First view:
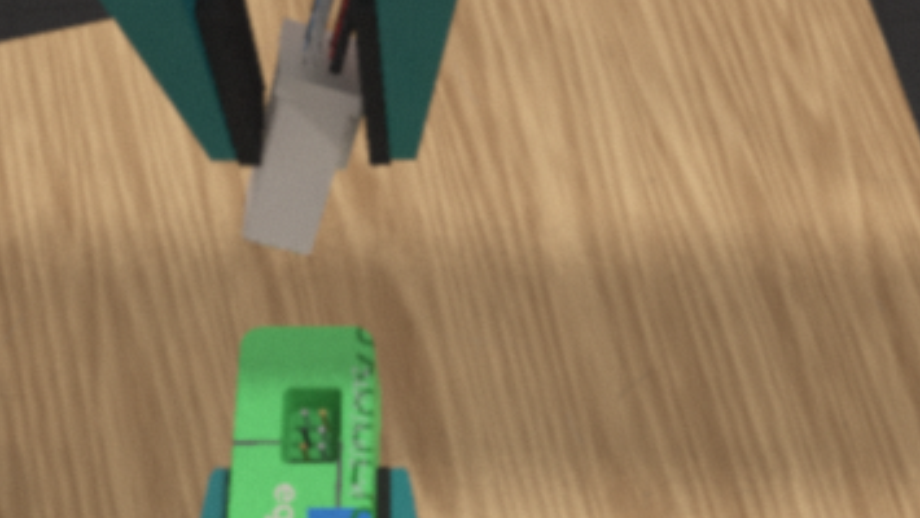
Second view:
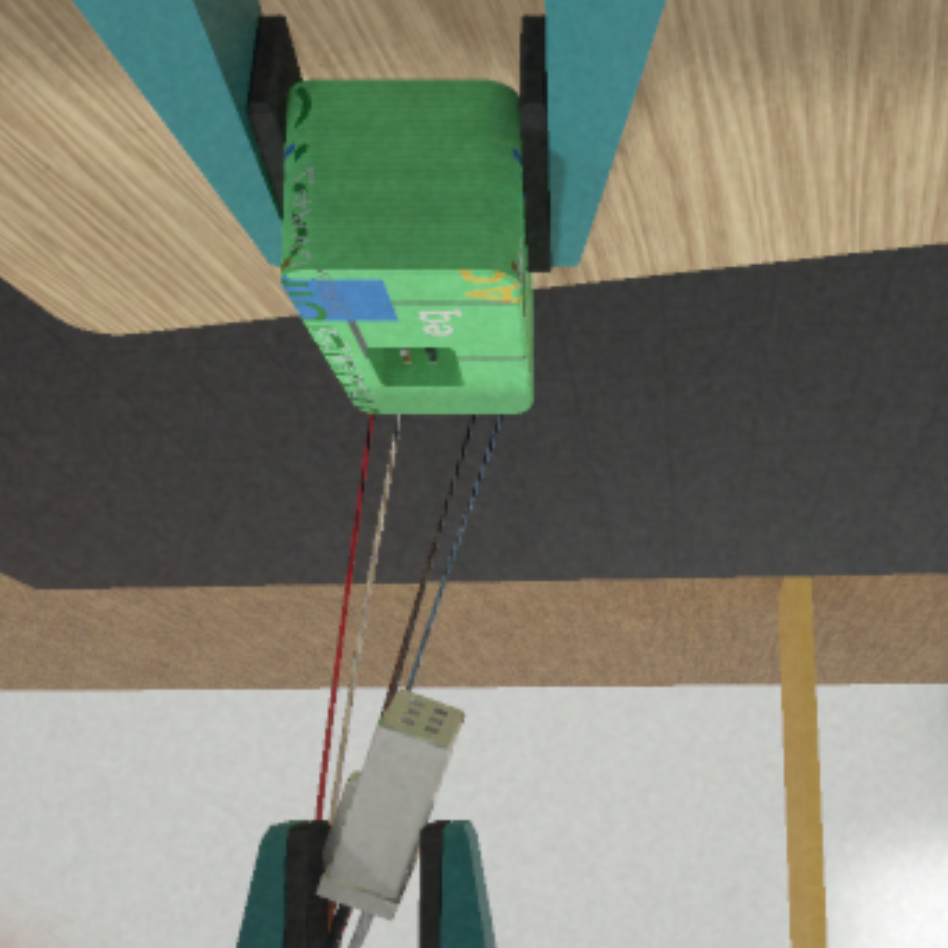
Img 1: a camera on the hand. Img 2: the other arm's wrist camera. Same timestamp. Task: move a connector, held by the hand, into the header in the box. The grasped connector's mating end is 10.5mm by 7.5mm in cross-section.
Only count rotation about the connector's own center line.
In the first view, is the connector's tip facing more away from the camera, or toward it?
away
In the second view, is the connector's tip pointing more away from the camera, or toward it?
toward
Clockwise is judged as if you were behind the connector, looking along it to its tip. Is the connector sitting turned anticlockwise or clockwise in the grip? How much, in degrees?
anticlockwise, 4 degrees
